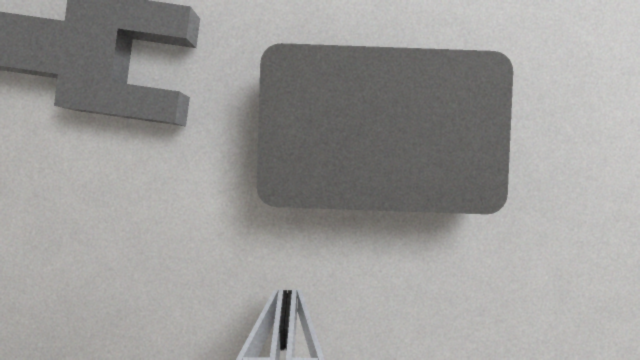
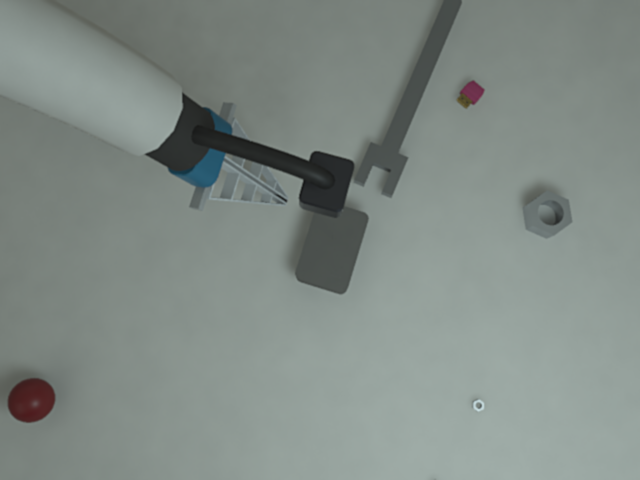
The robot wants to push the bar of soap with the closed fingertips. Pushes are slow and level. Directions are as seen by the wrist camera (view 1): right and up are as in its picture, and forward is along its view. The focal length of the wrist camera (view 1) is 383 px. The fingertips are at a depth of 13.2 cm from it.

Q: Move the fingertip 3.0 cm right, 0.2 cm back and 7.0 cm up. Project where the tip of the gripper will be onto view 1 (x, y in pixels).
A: [376, 95]

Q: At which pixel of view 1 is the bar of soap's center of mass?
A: [378, 133]

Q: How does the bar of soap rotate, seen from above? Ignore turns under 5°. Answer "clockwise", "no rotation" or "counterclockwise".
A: clockwise
